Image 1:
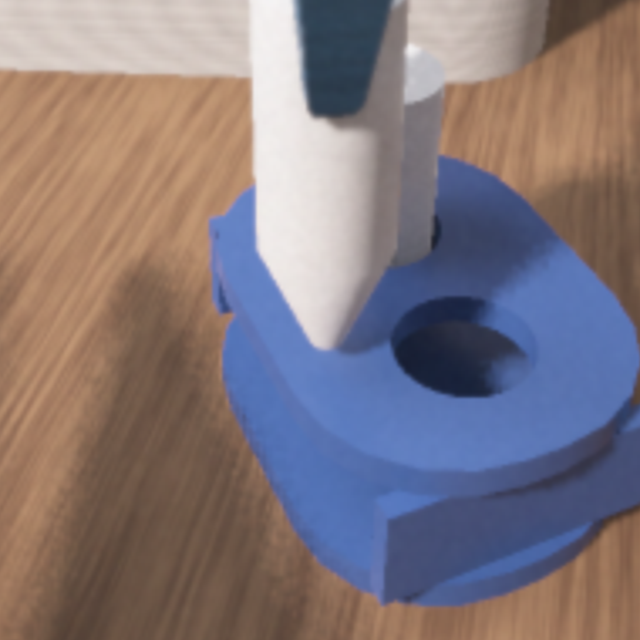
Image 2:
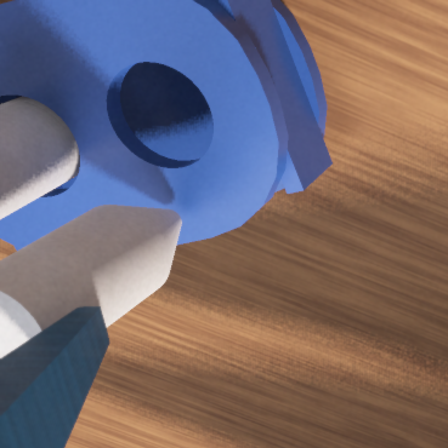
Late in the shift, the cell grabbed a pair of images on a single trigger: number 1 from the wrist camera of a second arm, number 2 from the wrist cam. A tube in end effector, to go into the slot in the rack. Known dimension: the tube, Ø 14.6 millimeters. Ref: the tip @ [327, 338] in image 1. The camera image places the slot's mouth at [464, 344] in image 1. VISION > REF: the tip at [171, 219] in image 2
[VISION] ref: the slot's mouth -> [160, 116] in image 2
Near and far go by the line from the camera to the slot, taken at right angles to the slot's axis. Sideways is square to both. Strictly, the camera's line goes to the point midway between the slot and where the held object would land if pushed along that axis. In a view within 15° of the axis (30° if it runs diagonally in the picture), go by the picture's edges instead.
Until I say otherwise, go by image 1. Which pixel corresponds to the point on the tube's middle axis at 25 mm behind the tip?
[328, 142]

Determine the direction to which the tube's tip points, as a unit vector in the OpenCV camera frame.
[-0.06, 0.84, 0.54]

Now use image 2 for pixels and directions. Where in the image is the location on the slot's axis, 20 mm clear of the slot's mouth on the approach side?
[91, 154]

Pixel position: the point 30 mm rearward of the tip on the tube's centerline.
[51, 297]

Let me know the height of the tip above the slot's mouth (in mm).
3.4 mm

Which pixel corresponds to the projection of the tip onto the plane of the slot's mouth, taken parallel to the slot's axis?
[180, 212]

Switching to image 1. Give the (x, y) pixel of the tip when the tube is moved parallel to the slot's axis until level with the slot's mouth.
[326, 361]

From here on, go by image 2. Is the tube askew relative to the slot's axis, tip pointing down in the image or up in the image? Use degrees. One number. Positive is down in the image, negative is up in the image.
+2

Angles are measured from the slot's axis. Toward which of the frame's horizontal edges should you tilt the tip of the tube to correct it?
Toward the top edge

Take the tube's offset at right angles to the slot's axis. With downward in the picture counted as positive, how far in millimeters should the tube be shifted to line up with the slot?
-13.7 mm

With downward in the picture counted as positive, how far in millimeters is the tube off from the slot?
+13.7 mm

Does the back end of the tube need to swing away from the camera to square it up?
No

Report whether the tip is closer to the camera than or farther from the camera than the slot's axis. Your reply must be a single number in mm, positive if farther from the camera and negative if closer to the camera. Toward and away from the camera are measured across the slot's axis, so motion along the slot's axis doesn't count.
+8.3

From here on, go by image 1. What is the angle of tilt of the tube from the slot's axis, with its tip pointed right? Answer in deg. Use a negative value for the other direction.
+1

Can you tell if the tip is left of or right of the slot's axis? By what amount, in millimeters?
Left, 15.5 mm

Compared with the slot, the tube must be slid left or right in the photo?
Right
